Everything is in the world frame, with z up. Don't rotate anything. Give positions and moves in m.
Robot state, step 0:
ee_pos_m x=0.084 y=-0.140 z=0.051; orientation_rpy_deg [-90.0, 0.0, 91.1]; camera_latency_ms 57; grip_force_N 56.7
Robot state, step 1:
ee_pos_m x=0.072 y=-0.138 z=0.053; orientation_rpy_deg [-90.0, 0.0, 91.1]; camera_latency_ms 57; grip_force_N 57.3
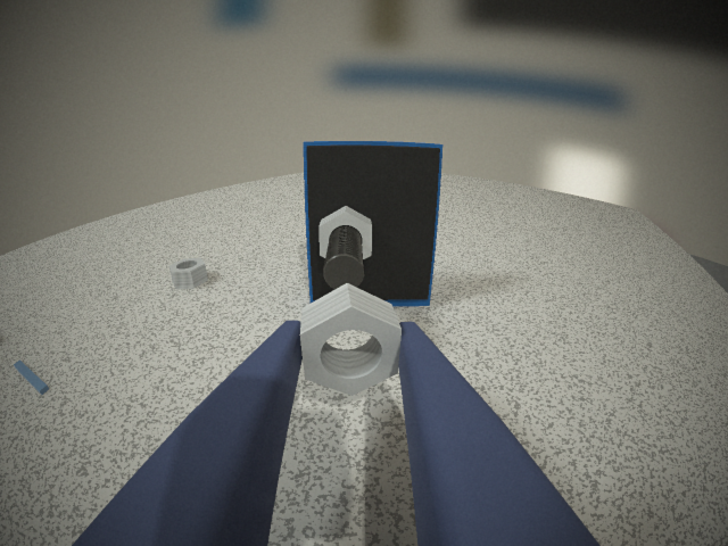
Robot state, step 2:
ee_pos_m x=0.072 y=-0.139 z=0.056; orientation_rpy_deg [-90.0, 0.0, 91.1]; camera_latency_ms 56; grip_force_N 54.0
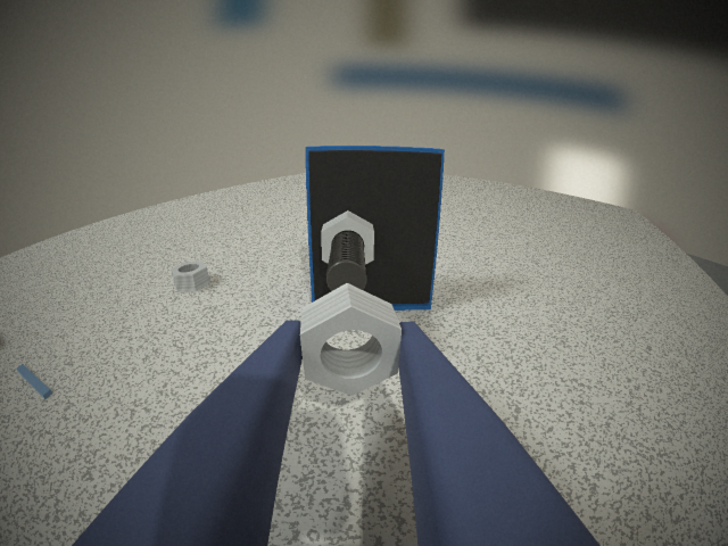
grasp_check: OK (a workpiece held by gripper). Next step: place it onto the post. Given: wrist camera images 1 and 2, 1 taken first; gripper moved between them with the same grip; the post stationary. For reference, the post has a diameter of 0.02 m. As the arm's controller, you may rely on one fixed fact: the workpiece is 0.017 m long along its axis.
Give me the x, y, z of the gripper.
x=0.072 y=-0.139 z=0.056

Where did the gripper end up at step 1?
x=0.072 y=-0.138 z=0.053

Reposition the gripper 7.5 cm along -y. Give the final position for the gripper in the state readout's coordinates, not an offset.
x=0.072 y=-0.214 z=0.056
